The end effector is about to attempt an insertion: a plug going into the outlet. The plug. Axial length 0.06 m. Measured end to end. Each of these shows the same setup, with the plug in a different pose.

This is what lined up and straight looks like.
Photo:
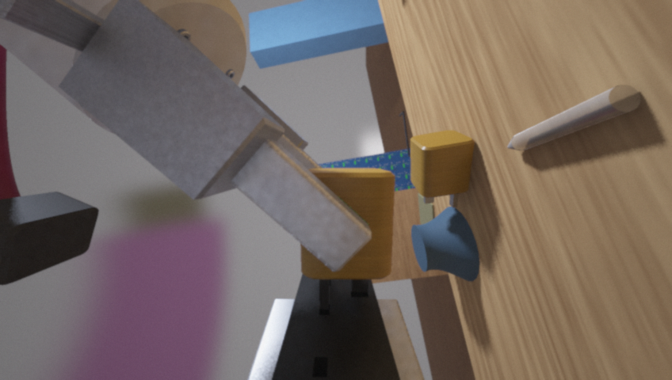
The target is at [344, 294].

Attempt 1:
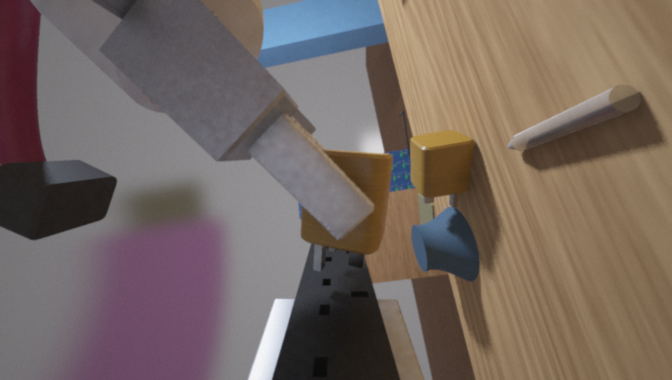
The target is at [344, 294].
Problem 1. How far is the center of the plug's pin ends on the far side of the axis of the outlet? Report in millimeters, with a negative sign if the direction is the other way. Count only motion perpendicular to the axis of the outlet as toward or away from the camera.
12
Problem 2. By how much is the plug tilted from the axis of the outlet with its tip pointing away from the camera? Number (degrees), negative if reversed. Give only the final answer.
3
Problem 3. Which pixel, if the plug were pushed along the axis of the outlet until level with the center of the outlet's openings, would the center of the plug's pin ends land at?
[342, 280]
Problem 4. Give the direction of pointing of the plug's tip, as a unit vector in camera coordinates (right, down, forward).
[-0.06, 0.98, 0.20]

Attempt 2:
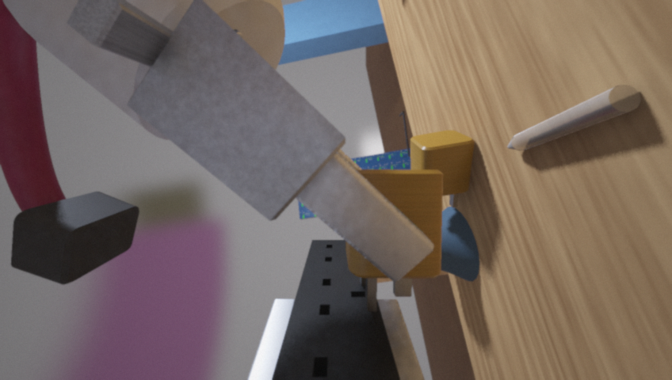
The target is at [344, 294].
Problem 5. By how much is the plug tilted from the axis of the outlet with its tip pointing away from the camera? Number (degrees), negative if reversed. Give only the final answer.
-6
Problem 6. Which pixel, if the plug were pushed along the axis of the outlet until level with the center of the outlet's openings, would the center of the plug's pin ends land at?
[386, 297]
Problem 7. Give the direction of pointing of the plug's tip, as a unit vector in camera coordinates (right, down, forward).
[0.00, 1.00, 0.04]

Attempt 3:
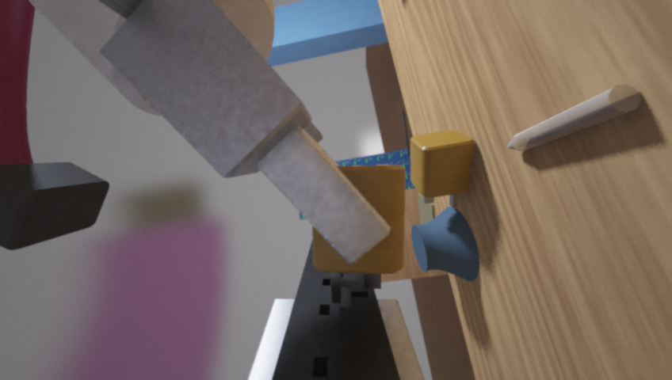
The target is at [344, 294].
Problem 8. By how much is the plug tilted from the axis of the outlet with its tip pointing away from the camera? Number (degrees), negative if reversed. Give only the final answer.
-2
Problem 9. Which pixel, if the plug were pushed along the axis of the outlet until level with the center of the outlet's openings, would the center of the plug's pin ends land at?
[357, 294]
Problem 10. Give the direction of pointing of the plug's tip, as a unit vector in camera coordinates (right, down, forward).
[0.02, 0.99, 0.11]
